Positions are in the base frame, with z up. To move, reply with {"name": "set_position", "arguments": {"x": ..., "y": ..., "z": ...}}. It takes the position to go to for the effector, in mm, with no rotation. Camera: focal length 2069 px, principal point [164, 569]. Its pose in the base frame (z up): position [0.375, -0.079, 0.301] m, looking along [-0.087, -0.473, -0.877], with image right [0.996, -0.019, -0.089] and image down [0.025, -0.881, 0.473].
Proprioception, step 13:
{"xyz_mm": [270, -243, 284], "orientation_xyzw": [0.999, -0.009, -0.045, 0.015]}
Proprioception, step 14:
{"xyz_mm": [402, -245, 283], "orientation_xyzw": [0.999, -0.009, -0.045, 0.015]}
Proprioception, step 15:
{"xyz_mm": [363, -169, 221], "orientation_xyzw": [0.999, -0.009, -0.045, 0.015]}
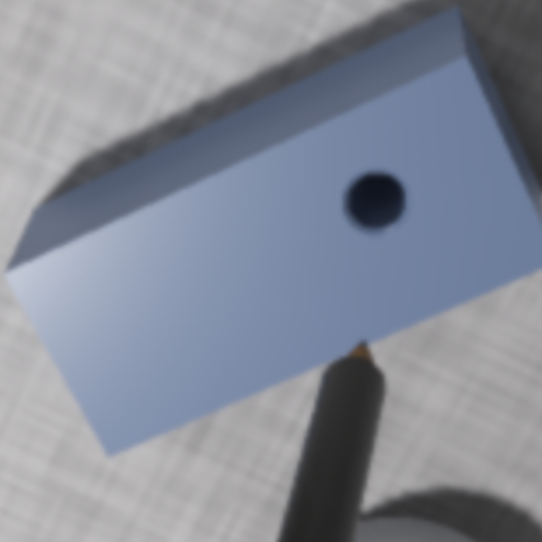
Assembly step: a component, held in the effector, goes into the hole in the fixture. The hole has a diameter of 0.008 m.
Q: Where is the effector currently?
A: [363, -169, 221]

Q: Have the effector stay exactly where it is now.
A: {"name": "set_position", "arguments": {"x": 363, "y": -169, "z": 221}}

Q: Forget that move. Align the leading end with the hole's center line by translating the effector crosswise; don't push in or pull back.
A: {"name": "set_position", "arguments": {"x": 365, "y": -170, "z": 221}}

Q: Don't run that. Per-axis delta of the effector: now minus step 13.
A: [93, 74, -63]
